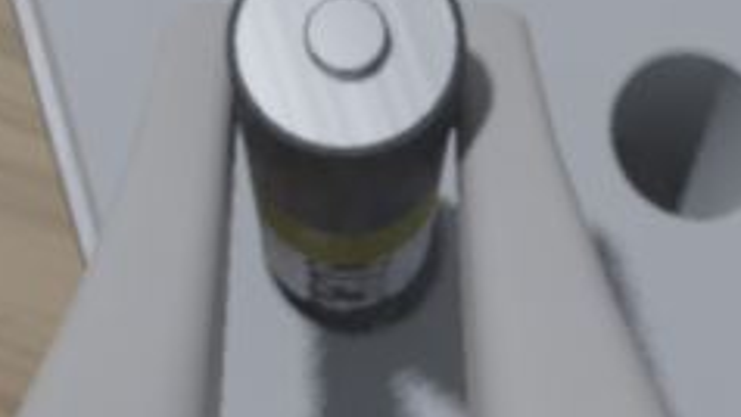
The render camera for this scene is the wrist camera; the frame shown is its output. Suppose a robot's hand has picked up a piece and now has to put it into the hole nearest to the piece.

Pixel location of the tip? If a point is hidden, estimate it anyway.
(345, 223)

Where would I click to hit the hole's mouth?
(354, 242)

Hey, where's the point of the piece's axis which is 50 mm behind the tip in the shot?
(346, 38)

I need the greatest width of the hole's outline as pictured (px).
179 px

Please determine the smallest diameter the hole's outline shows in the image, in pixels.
173 px

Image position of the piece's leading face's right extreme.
(430, 223)

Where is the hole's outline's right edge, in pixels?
(441, 244)

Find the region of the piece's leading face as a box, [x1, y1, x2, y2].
[260, 140, 430, 309]

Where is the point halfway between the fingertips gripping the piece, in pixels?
(346, 23)

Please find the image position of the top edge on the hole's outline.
(354, 155)

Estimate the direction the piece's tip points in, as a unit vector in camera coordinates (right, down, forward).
[0.01, 0.41, 0.91]

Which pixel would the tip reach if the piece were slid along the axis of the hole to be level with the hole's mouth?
(341, 229)

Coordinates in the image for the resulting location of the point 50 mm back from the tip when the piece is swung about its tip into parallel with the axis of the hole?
(437, 79)

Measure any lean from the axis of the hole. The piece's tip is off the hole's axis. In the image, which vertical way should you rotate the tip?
Up

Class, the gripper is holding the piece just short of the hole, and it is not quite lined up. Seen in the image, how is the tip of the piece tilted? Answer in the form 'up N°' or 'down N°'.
down 3°

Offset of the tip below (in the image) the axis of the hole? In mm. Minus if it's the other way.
-1.1

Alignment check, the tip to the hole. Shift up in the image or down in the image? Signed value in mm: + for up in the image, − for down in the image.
-1.1
